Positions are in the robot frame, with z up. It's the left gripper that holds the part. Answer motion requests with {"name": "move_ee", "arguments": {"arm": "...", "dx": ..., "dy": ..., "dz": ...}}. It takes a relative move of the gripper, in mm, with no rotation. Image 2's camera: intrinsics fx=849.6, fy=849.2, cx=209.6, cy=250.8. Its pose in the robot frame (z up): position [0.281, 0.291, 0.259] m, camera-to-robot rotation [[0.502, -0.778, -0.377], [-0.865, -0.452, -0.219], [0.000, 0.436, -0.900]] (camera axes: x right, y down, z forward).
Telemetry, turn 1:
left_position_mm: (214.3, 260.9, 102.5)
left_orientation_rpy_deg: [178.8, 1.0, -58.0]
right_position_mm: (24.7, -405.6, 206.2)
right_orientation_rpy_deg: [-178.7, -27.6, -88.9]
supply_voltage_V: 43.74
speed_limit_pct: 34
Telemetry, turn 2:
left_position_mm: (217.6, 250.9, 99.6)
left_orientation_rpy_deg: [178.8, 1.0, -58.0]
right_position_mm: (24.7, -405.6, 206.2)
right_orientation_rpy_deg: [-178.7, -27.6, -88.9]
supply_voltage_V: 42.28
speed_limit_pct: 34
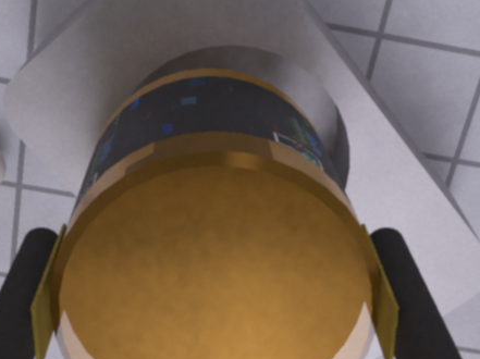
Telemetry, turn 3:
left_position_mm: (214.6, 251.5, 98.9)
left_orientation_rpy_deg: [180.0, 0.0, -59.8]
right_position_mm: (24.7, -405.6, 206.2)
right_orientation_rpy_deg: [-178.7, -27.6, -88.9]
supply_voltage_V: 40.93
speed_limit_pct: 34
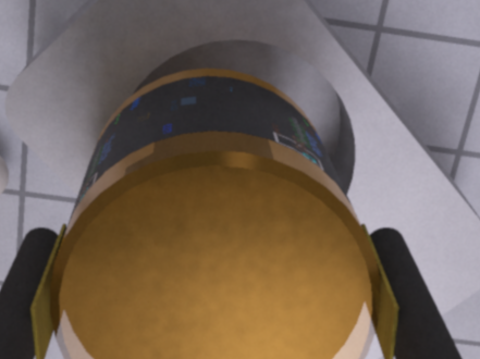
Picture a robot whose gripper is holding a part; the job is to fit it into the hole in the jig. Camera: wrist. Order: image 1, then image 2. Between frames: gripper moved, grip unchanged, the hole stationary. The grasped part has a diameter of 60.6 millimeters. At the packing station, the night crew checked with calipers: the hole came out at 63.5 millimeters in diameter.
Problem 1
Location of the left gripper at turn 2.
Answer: (217.6, 250.9, 99.6)
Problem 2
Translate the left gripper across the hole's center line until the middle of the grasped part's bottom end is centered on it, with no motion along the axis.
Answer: {"name": "move_ee", "arguments": {"arm": "left", "dx": 6.3, "dy": -4.1, "dz": 0.0}}
